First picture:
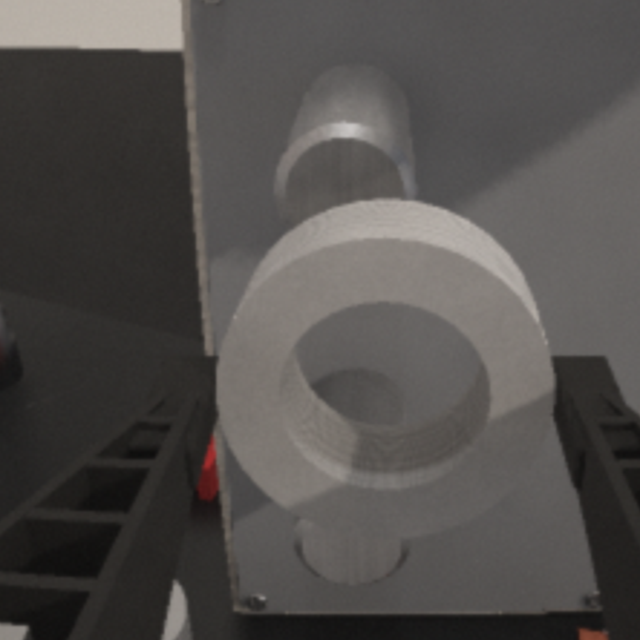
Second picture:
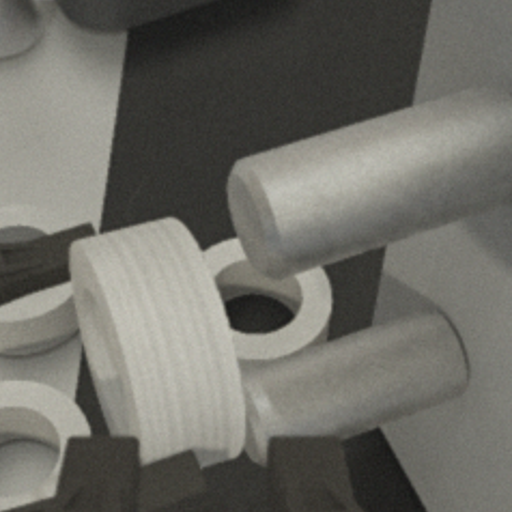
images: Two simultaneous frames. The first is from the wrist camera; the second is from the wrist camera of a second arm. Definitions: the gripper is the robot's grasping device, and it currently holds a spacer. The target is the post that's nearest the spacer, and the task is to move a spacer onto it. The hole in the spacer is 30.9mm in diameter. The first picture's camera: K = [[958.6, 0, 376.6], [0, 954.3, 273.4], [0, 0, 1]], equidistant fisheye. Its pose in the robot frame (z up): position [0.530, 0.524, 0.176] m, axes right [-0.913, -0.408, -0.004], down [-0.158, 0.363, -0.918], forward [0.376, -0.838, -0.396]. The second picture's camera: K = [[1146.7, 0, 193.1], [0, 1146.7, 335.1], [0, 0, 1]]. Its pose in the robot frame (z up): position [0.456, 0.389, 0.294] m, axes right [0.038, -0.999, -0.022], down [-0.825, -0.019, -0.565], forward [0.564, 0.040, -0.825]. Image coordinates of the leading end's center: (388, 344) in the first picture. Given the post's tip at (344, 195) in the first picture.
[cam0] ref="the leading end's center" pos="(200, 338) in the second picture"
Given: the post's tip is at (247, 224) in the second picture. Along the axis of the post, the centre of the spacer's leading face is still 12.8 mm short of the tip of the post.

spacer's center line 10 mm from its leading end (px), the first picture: (386, 370)
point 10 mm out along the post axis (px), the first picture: (341, 215)
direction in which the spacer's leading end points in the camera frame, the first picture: [0.04, -0.34, 0.94]
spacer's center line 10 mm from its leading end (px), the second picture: (153, 350)
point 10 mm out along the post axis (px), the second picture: (198, 239)
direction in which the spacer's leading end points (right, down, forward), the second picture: [0.94, -0.26, 0.22]
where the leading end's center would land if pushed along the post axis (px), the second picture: (259, 318)
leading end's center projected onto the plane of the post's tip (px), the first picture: (388, 310)

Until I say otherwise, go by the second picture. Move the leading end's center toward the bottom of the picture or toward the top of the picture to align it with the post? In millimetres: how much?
up, 18.3 mm

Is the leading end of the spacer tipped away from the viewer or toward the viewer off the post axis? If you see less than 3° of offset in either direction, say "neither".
neither

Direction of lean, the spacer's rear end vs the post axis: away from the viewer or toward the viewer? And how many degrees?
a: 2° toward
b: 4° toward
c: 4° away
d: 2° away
a

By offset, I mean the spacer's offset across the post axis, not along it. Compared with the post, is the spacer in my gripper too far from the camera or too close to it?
It's too far from the camera.

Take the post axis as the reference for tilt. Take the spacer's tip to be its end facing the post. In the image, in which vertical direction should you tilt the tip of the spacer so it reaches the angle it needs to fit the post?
Up

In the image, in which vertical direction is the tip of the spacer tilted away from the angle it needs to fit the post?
Down
